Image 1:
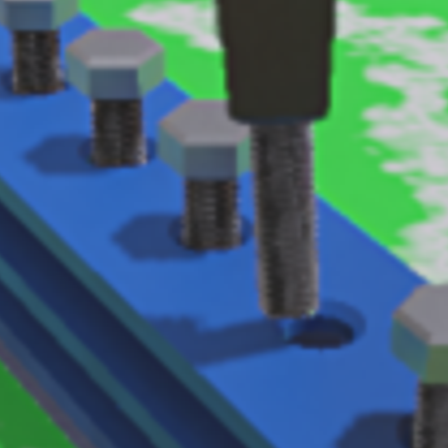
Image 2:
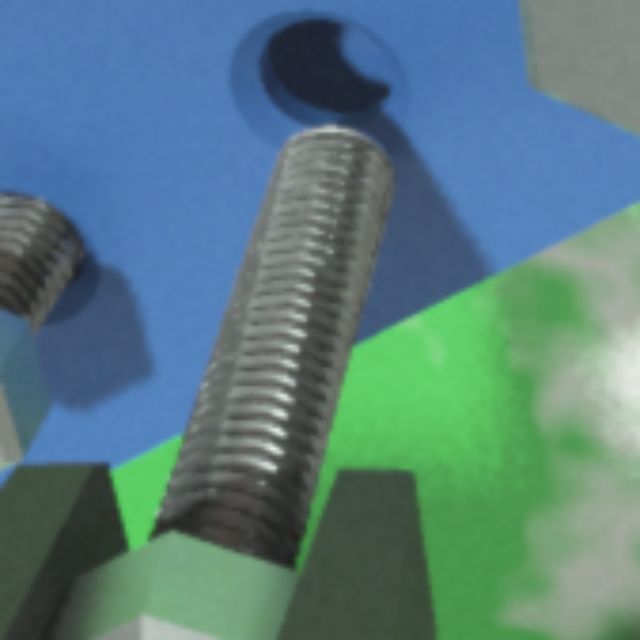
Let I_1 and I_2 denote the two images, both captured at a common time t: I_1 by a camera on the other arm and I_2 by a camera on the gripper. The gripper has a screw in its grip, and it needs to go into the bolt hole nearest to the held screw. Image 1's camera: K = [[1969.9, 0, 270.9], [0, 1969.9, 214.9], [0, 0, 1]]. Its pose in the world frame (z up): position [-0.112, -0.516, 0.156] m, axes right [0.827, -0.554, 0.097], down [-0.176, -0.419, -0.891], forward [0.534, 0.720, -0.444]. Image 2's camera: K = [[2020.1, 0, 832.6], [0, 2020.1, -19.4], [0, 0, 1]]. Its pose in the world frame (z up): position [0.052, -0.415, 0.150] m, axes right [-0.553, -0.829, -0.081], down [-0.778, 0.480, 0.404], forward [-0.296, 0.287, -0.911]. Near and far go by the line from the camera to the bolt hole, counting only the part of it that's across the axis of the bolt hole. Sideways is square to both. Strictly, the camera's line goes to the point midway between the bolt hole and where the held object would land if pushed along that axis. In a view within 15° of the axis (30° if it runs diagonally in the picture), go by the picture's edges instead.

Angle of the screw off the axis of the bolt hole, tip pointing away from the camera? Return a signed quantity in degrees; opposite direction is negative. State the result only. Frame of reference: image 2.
-1
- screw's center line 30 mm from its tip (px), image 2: (235,510)
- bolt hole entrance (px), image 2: (320,88)
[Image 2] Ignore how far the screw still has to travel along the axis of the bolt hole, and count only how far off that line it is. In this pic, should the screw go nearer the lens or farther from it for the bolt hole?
Nearer
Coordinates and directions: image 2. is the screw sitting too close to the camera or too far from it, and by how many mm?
too far from the camera, 3 mm
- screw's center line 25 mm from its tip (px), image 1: (281,133)
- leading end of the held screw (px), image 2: (337,170)
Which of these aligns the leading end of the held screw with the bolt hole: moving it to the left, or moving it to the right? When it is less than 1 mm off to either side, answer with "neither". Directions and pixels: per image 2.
left
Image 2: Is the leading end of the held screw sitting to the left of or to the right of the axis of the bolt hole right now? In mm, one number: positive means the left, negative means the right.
-3
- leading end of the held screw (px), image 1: (289,304)
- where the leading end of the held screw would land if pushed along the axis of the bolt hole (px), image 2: (350,138)
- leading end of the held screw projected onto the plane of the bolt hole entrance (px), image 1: (288,330)
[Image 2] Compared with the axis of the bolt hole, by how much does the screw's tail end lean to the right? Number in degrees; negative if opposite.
4
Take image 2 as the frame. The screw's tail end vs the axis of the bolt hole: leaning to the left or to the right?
right
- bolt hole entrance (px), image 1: (319,323)
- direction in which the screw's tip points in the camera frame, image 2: [-0.03, -0.53, 0.85]
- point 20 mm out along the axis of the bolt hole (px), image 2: (234,270)
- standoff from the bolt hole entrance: 4 mm
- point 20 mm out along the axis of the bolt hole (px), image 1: (323,186)
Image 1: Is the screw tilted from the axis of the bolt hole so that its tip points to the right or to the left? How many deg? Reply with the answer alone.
right, 3°
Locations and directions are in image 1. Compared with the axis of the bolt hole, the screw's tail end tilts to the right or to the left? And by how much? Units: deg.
left, 3°
